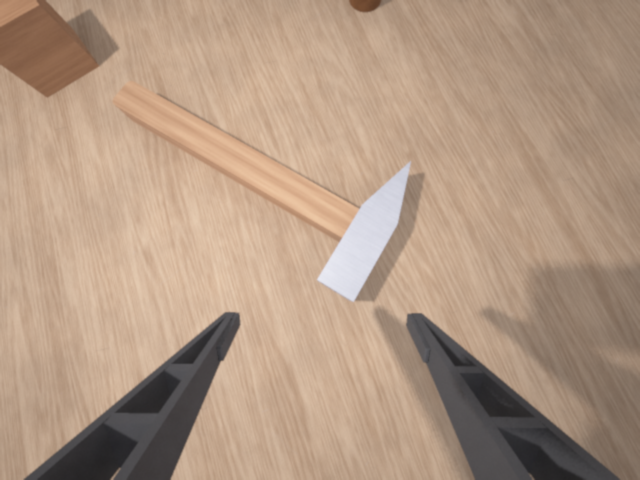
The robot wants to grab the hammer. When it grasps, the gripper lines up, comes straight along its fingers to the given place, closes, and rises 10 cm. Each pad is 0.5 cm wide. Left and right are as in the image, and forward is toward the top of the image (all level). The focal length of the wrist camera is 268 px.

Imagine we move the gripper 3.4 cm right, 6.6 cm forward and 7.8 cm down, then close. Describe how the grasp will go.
The fingers miss it, and close on air.
